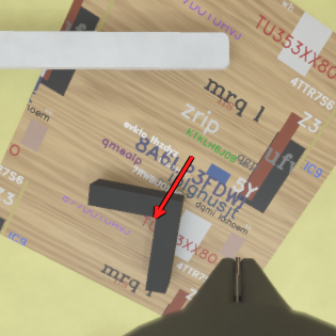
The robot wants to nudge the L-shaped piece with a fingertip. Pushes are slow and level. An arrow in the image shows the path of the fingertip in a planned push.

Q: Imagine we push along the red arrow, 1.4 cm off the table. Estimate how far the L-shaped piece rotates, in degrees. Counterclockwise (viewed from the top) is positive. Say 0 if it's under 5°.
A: 0
